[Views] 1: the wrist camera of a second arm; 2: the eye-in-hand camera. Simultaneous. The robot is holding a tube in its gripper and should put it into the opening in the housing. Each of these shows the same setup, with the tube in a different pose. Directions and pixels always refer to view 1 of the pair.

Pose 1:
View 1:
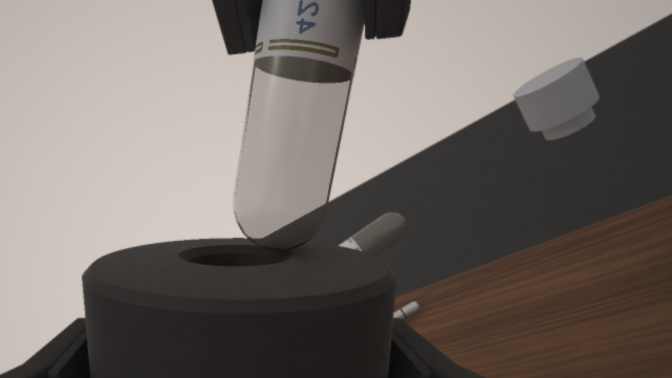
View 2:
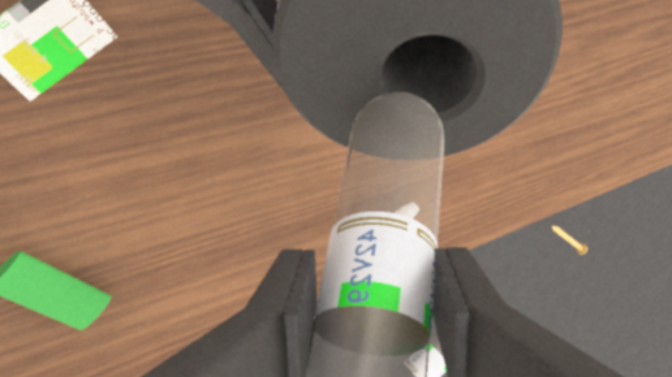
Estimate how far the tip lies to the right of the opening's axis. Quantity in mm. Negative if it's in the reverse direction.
+9
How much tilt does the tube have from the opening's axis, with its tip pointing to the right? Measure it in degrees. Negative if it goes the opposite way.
-9
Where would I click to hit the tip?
(271, 249)
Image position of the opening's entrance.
(235, 254)
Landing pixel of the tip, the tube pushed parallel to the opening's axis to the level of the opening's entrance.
(271, 251)

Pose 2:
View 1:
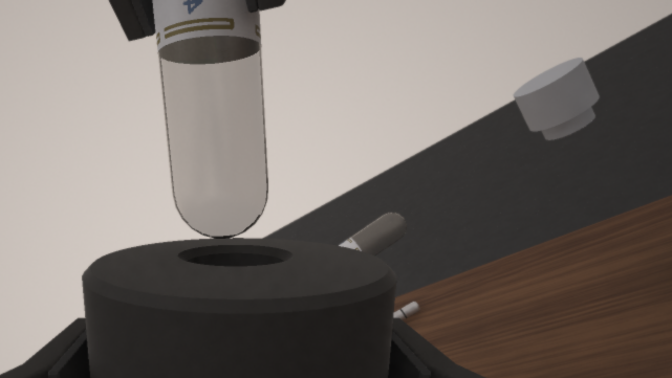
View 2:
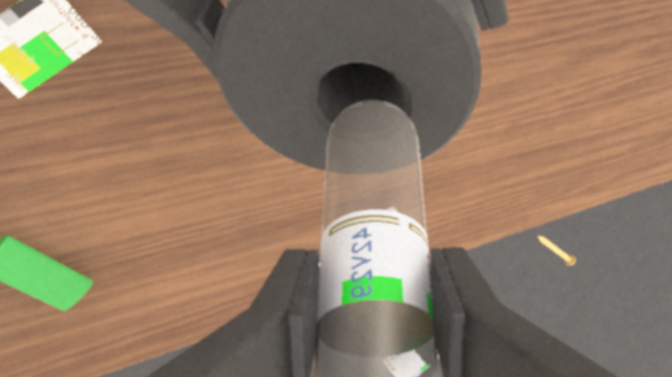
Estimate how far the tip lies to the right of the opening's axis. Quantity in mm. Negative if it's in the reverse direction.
-3
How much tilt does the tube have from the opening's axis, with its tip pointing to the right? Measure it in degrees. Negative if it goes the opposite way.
+4
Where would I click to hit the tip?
(224, 237)
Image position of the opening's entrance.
(235, 254)
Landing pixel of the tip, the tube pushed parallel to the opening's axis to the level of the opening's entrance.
(224, 252)

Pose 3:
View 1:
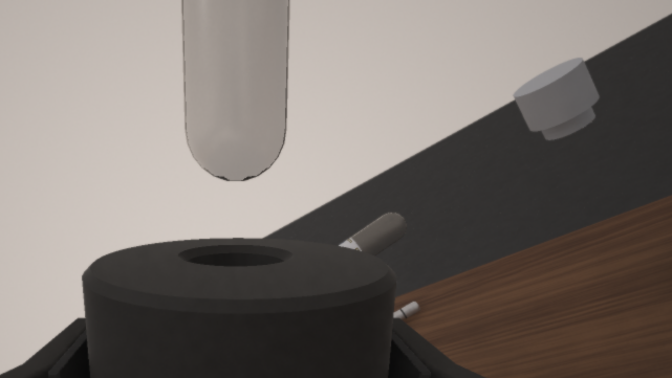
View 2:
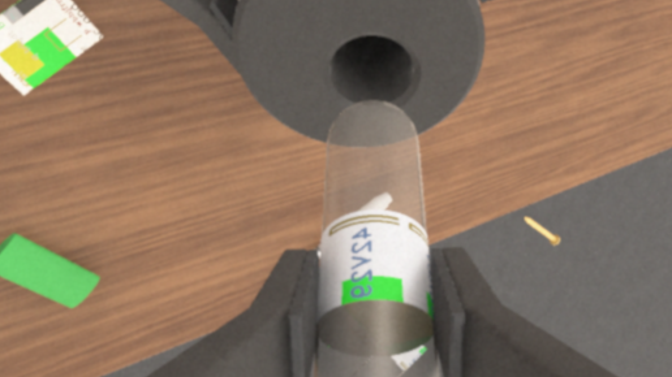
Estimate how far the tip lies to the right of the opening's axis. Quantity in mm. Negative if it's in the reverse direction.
0
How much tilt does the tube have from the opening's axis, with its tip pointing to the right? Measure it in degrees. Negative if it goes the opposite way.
0
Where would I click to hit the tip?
(235, 180)
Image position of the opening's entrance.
(235, 254)
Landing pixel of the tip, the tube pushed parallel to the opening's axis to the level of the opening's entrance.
(235, 254)

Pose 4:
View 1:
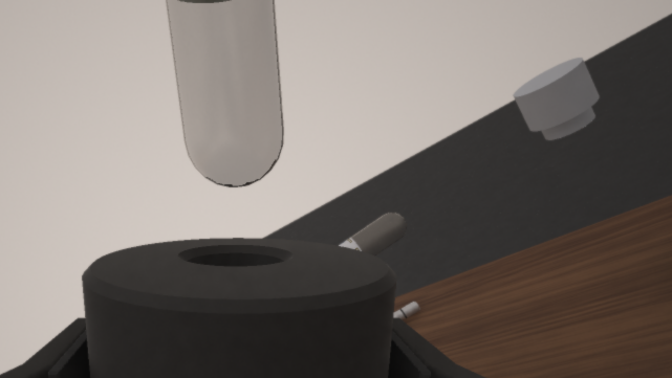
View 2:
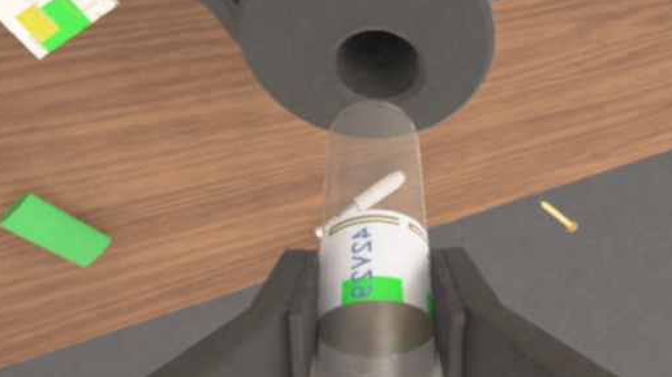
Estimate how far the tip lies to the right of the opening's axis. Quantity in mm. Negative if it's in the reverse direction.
+1
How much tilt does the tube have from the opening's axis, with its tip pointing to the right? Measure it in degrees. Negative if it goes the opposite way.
+6
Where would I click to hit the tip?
(239, 186)
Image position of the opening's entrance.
(235, 254)
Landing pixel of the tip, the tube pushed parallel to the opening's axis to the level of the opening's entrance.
(239, 253)
